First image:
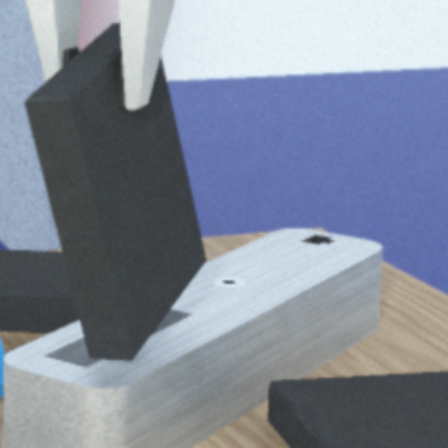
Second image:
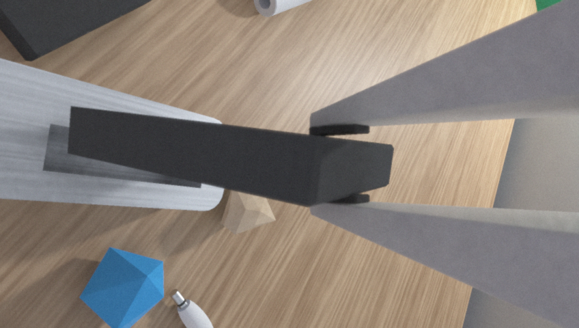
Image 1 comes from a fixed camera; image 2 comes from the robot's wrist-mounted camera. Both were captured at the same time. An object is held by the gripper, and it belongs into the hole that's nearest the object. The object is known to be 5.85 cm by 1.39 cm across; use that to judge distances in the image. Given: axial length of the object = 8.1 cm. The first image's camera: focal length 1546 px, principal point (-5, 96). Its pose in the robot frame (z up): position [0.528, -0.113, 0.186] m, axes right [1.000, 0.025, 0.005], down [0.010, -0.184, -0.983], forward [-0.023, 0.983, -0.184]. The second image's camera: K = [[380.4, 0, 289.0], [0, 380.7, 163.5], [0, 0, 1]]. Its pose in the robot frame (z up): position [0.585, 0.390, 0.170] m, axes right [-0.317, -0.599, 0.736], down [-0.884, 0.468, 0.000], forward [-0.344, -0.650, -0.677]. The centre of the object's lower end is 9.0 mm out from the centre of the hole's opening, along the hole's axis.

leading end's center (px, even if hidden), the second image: (147, 134)
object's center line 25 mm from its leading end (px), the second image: (199, 142)

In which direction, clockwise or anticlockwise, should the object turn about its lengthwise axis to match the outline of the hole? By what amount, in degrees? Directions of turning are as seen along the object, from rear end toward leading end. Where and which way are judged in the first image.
8.1 degrees clockwise
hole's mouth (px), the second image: (136, 160)
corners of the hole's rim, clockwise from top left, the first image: (42, 356), (152, 304), (194, 314), (86, 367)
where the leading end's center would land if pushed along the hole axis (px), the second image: (135, 135)
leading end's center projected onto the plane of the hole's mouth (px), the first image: (150, 339)
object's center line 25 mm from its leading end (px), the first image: (133, 235)
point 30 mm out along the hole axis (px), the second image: (179, 160)
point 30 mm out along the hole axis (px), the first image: (123, 238)
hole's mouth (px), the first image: (121, 334)

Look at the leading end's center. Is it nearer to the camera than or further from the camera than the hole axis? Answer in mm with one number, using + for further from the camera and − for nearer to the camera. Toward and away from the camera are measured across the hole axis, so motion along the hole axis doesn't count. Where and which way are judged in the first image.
-4

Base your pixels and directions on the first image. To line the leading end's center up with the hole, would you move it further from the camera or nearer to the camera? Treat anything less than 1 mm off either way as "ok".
further

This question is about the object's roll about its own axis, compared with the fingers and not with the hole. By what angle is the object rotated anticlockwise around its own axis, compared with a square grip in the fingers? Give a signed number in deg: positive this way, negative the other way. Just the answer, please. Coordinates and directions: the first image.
+1.0
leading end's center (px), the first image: (151, 310)

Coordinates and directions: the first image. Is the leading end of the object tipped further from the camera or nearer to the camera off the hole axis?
further

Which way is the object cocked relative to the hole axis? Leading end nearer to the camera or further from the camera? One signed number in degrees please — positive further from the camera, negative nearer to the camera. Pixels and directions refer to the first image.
+9.4

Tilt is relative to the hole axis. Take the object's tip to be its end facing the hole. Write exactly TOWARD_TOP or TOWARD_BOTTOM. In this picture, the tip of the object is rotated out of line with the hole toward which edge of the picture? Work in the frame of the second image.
TOWARD_TOP

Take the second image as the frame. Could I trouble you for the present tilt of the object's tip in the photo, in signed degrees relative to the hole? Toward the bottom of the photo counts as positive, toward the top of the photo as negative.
-9.6°
